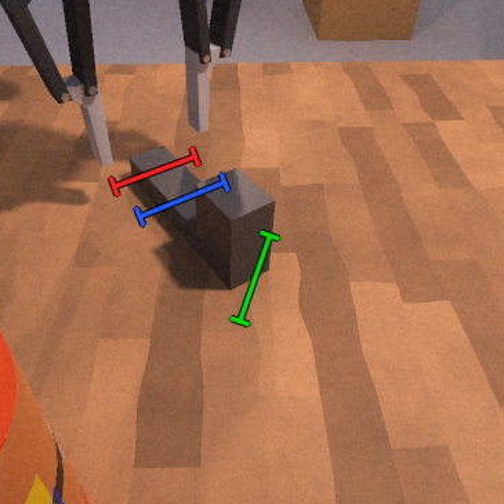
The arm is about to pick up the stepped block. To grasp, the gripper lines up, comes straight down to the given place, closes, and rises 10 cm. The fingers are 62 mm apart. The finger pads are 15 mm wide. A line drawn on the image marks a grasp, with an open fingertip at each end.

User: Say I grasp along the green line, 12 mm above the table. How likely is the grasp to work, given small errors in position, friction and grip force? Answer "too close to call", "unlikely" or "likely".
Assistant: unlikely
